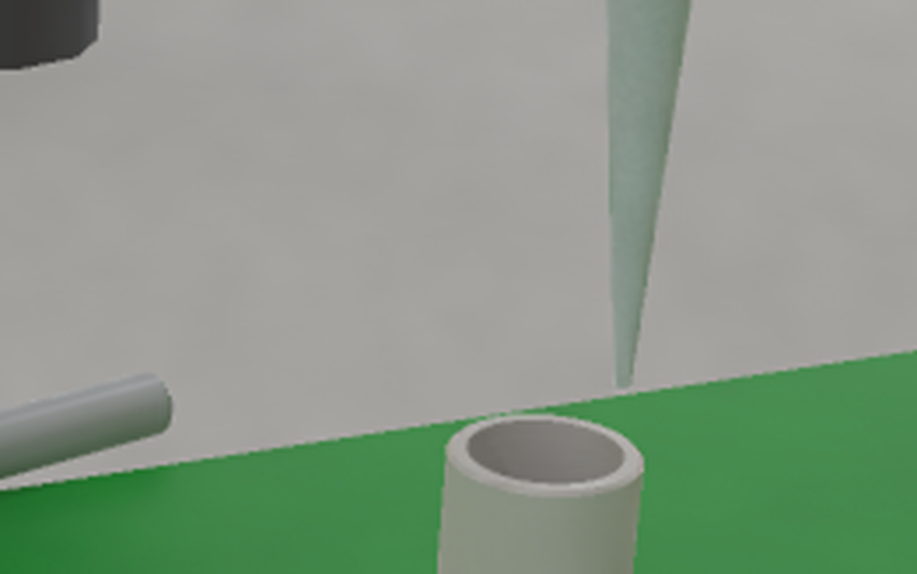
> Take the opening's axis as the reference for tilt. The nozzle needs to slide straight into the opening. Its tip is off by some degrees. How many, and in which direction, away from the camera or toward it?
3 degrees, away from the camera.
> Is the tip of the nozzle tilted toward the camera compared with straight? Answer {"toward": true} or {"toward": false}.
{"toward": false}
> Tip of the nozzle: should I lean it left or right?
Left.
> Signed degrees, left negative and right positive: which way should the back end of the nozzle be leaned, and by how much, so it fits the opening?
+2°
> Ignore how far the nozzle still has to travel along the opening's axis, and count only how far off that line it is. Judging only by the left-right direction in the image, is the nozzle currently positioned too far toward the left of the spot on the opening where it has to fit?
No
